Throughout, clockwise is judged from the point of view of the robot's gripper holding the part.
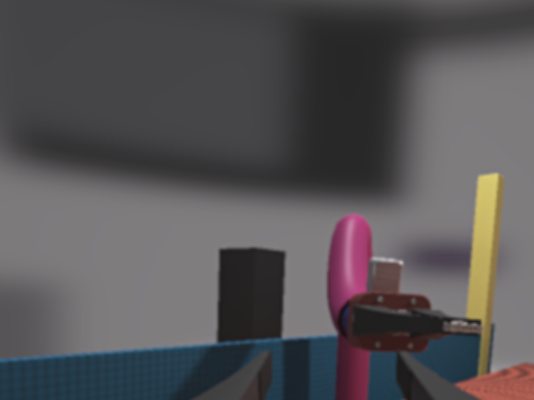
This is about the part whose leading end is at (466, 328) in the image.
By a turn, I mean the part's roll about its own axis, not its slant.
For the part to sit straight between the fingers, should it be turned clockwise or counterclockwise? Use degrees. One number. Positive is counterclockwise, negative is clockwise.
-1
